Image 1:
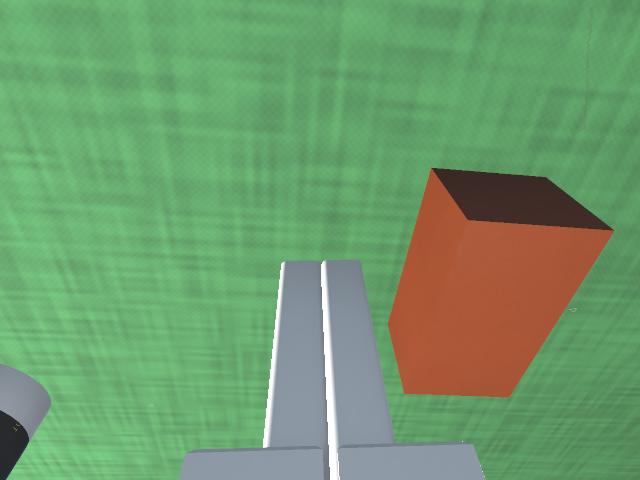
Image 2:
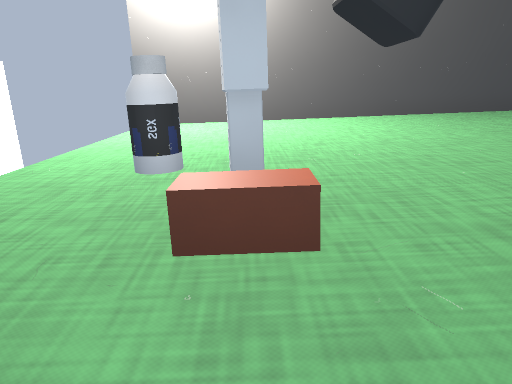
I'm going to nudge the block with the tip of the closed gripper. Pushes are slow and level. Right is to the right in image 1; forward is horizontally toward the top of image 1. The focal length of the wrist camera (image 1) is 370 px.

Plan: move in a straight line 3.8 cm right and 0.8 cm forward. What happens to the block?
It slides, and turns clockwise by about 15° (seen from above).

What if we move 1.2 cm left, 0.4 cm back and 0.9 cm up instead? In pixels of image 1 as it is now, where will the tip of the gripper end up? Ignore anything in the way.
(277, 317)

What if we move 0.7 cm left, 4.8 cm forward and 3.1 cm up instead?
(273, 164)

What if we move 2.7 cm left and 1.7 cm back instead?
(230, 326)
